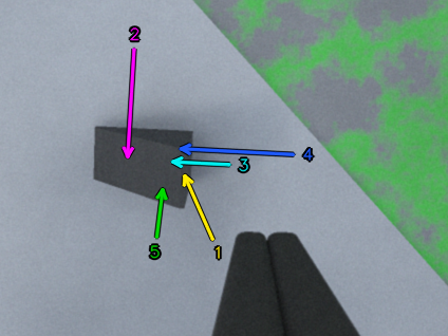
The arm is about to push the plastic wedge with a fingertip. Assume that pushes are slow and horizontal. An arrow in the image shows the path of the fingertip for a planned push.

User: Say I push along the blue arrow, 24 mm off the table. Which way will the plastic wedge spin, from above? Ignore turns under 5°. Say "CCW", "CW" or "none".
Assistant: CCW
